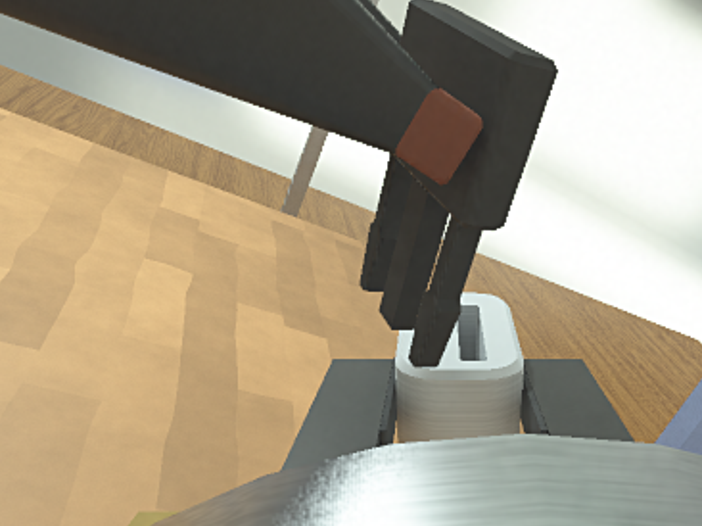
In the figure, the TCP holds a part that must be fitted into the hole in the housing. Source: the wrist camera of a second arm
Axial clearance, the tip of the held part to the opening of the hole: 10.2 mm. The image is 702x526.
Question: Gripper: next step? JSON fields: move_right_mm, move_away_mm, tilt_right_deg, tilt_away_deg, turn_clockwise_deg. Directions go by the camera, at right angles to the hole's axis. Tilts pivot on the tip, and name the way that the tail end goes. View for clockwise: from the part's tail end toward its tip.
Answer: {"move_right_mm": 14.6, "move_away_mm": 21.0, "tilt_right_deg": -16, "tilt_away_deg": 8, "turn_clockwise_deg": 26}

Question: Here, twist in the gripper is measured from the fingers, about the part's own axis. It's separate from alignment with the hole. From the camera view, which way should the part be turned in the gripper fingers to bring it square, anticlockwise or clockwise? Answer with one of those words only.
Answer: clockwise

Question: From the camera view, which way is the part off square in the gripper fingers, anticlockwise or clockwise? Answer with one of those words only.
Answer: anticlockwise

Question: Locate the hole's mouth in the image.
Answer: x=470, y=330

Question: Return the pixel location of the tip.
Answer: x=396, y=322

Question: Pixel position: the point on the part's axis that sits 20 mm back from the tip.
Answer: x=424, y=219

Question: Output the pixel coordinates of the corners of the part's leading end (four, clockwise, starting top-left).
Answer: x=358, y=283, x=381, y=283, x=439, y=367, x=413, y=367

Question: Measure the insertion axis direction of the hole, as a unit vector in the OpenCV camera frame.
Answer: [0.00, 0.89, 0.45]

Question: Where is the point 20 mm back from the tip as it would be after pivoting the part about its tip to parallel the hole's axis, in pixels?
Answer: x=392, y=210

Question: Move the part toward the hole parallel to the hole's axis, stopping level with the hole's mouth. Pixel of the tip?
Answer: x=397, y=373
